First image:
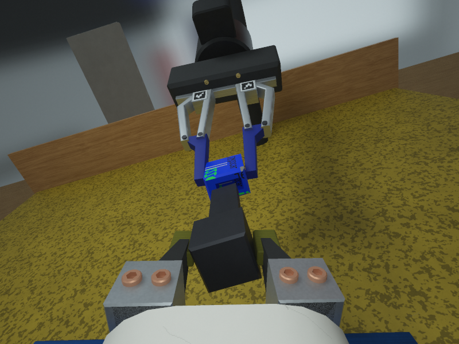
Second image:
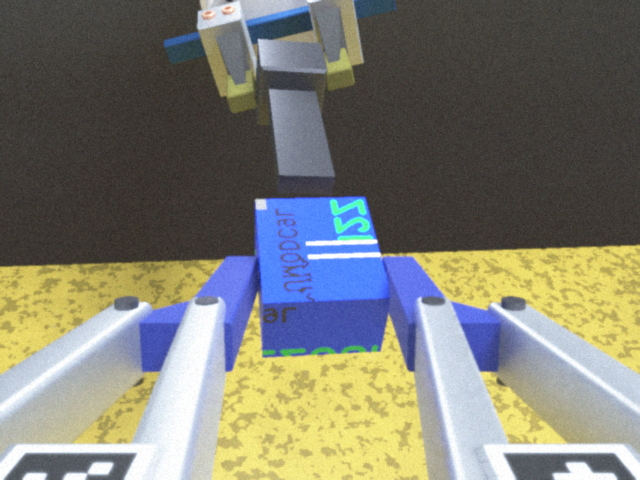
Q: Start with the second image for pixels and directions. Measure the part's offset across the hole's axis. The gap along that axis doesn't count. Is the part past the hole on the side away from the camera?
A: No

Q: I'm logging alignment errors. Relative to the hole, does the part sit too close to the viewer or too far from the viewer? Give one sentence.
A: It sits too close to the viewer.

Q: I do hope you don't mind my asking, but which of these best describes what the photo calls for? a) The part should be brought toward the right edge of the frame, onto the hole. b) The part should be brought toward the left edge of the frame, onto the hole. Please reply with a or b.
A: b
